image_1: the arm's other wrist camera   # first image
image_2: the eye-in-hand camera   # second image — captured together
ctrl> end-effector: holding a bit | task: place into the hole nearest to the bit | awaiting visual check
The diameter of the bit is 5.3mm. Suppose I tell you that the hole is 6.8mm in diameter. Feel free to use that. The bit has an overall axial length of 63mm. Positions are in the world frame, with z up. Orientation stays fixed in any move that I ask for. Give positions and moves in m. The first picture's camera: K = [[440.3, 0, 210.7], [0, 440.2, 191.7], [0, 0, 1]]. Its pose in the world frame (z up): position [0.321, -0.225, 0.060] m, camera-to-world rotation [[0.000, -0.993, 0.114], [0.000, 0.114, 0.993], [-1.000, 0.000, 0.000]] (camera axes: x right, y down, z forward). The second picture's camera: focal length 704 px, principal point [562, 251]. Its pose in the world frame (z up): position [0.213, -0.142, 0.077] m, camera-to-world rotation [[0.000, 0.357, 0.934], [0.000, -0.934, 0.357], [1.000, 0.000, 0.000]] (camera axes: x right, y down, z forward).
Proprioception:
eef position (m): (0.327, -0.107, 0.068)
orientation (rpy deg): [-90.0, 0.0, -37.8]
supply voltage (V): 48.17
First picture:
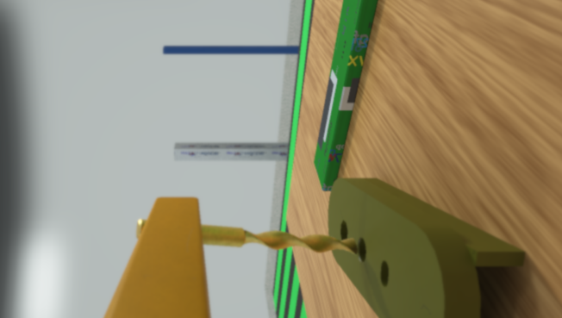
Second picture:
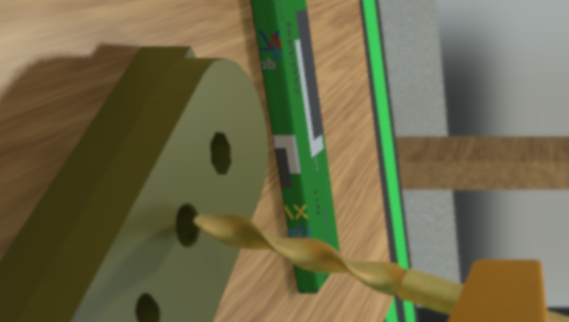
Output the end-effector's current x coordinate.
0.327
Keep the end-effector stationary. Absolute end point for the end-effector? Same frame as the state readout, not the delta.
(0.327, -0.107, 0.068)
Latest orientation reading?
[-90.0, 0.0, -37.8]
